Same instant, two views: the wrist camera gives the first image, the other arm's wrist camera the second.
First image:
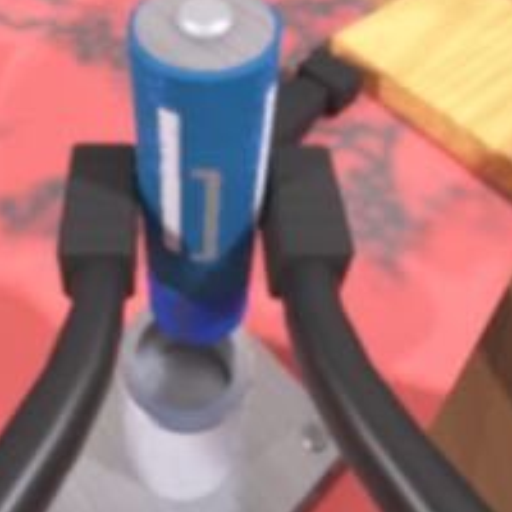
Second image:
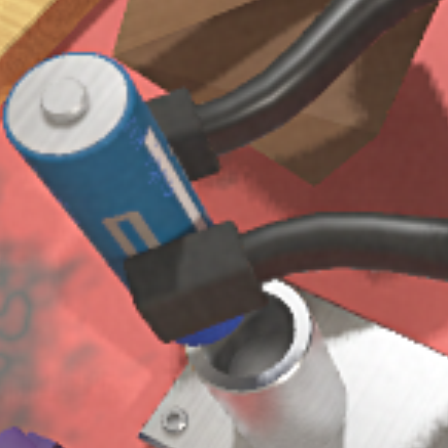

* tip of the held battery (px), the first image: (198,294)
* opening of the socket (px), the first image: (185,355)
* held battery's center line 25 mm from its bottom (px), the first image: (200,187)
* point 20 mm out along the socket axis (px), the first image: (189,287)
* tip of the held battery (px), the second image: (201,302)
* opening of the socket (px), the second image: (248,332)
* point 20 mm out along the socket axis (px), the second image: (211,272)
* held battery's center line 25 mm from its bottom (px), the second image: (145,218)
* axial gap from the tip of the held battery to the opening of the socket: 10.7 mm
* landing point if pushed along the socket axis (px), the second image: (221,333)
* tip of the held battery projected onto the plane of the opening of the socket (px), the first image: (195,329)
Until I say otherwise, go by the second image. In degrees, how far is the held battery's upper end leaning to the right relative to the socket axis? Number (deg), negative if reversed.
0
